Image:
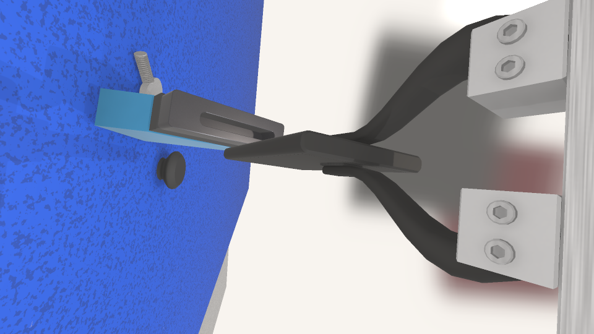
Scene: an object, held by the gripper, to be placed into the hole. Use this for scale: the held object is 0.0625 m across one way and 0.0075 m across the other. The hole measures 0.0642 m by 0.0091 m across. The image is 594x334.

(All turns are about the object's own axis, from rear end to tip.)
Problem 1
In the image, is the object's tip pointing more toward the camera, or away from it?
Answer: Away

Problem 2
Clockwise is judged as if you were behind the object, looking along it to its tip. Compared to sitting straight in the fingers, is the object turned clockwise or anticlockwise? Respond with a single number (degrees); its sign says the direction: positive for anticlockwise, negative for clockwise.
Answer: 0.0
